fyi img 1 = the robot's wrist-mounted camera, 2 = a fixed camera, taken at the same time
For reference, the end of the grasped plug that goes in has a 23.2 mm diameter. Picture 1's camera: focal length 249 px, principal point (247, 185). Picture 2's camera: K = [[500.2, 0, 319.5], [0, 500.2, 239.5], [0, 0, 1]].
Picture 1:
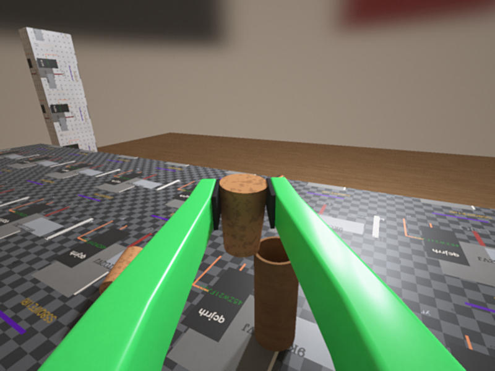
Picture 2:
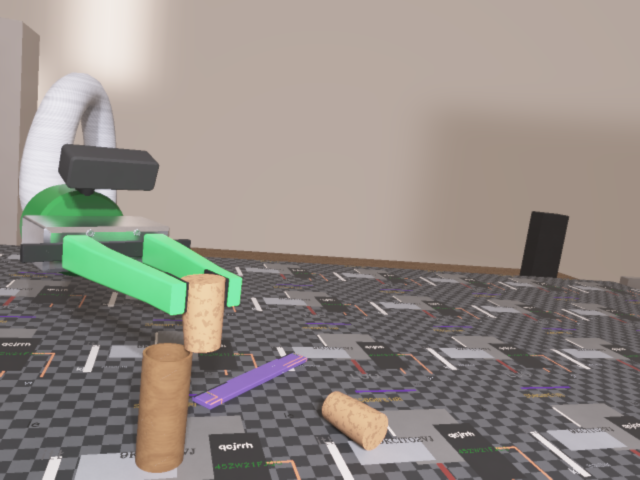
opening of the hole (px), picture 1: (277, 249)
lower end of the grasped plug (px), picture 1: (241, 245)
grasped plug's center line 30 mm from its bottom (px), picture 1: (243, 199)
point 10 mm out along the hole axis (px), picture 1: (277, 233)
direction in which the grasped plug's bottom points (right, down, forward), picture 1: [-0.04, 0.91, 0.41]
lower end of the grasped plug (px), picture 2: (202, 346)
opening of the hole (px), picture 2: (168, 352)
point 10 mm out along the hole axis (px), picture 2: (169, 334)
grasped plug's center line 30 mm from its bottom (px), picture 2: (203, 295)
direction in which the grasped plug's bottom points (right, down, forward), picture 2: [-0.04, 0.99, 0.15]
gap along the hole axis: 1.0 mm
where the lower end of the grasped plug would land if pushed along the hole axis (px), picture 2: (202, 347)
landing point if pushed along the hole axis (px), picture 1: (241, 247)
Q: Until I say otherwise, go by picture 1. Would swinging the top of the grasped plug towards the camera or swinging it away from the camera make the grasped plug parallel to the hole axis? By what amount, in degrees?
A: away, 3.3 degrees
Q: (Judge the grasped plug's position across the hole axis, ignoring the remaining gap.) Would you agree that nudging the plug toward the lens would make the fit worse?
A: No
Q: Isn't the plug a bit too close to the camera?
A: No
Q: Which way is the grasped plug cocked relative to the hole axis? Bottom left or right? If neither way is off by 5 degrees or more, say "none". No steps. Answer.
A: none
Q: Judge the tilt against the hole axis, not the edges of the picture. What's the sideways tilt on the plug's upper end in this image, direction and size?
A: Right, 3.2°
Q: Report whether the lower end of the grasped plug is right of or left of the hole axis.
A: left
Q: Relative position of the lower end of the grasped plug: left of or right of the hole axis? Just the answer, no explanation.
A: left
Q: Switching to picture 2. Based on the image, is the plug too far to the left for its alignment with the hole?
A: No
